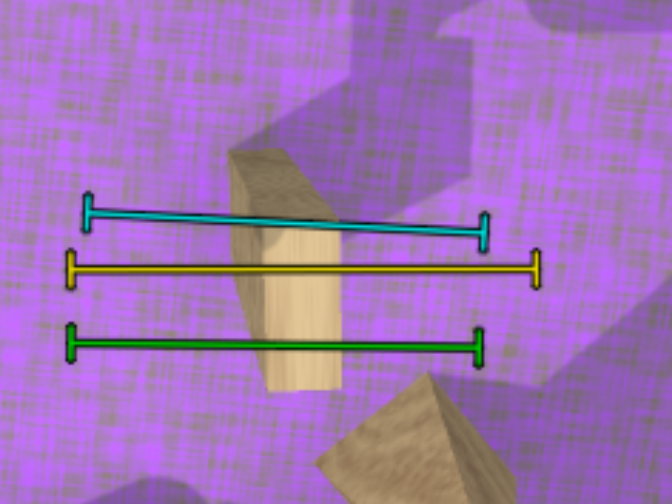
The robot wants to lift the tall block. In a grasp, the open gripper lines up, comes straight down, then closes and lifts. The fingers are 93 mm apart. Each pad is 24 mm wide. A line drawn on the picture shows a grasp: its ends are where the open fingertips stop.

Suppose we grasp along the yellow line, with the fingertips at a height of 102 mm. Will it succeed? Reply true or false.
false
